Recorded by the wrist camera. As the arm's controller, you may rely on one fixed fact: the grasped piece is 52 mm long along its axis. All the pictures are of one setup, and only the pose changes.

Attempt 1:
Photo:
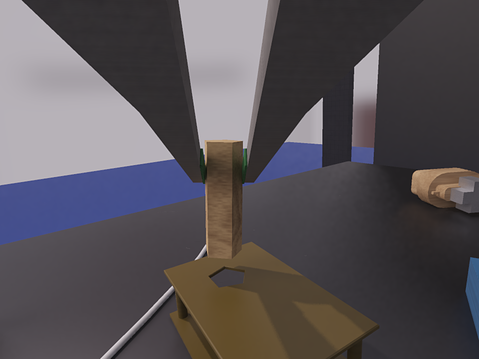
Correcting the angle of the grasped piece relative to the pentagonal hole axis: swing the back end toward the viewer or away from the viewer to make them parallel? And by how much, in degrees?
Toward, 1.5°
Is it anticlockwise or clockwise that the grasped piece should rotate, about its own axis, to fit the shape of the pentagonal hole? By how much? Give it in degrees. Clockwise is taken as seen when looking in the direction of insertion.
Anticlockwise, 19.4°
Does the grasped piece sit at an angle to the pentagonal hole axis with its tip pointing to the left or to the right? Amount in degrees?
Left, 4.0°
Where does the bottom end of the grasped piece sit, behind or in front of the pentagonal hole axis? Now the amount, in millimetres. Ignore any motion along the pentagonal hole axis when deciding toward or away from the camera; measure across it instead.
Behind, 3.0 mm
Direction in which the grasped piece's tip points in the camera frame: [-0.01, 0.98, 0.20]
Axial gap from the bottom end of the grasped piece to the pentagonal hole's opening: 11.6 mm

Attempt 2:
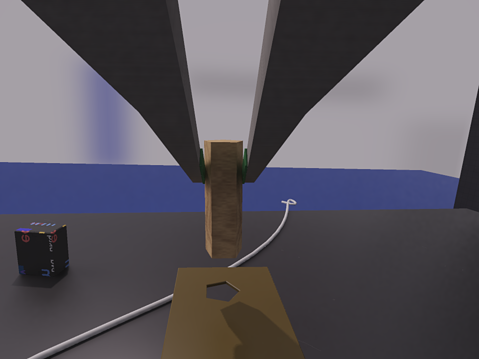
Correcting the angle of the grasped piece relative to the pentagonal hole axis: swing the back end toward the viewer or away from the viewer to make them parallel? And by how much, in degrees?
0.0°
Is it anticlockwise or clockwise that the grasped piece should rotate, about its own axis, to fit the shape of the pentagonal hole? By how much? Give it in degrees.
Clockwise, 15.0°
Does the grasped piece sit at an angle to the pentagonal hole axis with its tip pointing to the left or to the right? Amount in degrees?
Right, 2.3°
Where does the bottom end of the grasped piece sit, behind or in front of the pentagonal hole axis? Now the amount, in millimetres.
In front, 5.3 mm
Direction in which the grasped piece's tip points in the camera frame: [-0.01, 0.98, 0.20]
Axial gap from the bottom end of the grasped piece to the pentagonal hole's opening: 24.3 mm

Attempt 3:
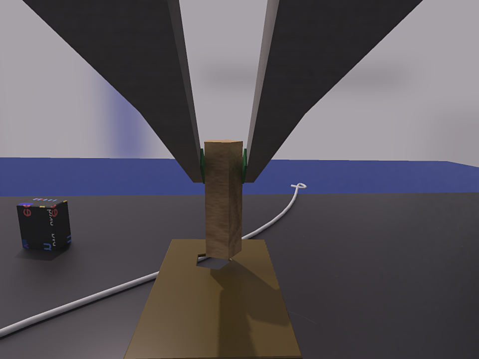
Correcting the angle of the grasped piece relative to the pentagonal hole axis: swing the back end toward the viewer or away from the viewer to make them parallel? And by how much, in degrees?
Toward, 1.3°
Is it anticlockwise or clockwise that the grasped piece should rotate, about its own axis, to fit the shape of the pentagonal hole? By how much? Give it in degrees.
0.0°
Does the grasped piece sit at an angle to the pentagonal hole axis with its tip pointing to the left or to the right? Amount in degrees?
Right, 1.1°
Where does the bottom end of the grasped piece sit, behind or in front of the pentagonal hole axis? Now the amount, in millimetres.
In front, 4.0 mm
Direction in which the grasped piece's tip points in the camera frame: [-0.01, 0.98, 0.20]
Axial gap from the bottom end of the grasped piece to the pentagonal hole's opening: 6.8 mm

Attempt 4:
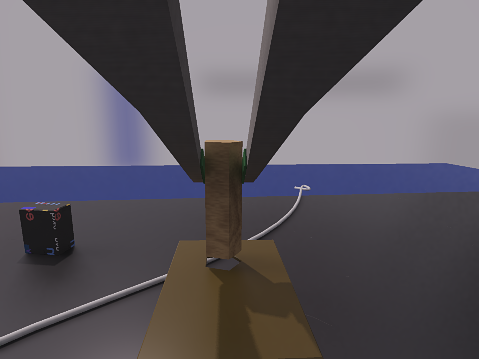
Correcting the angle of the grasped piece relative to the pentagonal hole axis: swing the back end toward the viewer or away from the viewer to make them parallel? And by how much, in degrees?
Toward, 0.2°
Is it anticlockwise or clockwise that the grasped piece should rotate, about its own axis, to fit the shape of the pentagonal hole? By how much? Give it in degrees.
0.0°
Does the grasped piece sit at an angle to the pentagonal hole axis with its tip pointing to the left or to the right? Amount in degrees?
Right, 0.2°
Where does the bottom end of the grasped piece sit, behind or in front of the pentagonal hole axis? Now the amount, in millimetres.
Behind, 0.1 mm
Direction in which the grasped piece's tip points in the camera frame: [-0.01, 0.98, 0.20]
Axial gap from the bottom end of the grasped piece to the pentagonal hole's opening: 4.9 mm

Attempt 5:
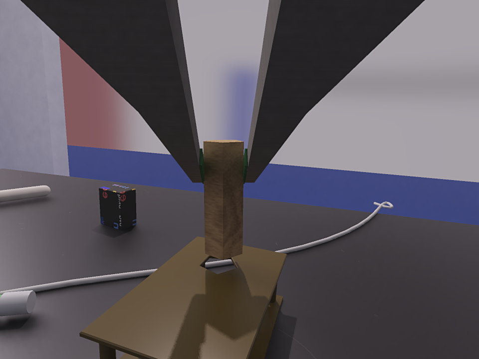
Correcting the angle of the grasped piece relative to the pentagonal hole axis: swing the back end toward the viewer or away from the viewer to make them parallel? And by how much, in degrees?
Toward, 1.0°
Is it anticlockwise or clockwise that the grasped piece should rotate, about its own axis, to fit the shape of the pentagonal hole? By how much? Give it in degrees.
Clockwise, 0.8°
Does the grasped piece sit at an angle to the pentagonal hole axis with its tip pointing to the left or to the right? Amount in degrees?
Right, 2.5°
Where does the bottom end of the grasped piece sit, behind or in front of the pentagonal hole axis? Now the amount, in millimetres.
In front, 1.0 mm
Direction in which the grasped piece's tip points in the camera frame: [-0.01, 0.98, 0.20]
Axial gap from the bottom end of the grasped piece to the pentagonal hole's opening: 7.0 mm

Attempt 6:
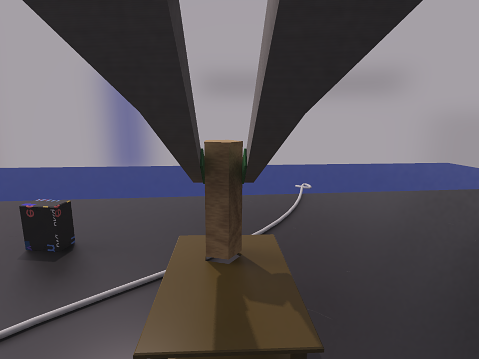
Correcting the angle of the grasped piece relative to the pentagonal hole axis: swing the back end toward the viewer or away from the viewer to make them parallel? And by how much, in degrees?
0.0°
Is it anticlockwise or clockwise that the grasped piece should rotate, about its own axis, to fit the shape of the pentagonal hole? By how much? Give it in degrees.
0.0°
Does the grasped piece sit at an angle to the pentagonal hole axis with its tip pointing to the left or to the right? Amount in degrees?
0.0°
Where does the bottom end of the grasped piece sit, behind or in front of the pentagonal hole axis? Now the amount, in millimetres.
0.0 mm
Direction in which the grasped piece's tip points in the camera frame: [-0.01, 0.98, 0.20]
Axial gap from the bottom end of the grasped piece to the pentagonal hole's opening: 1.8 mm

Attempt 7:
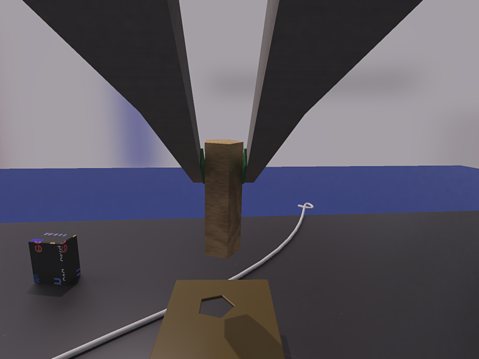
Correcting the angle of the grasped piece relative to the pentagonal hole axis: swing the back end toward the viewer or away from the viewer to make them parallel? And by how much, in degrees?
Away, 2.9°
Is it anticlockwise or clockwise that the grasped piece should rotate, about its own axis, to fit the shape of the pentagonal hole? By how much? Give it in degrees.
Clockwise, 1.7°
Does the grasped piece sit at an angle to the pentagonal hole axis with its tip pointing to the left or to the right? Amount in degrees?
Left, 0.8°
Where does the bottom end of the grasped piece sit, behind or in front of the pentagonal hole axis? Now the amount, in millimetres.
Behind, 0.6 mm
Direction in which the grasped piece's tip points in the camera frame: [-0.03, 0.97, 0.25]
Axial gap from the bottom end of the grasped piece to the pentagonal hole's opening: 29.7 mm
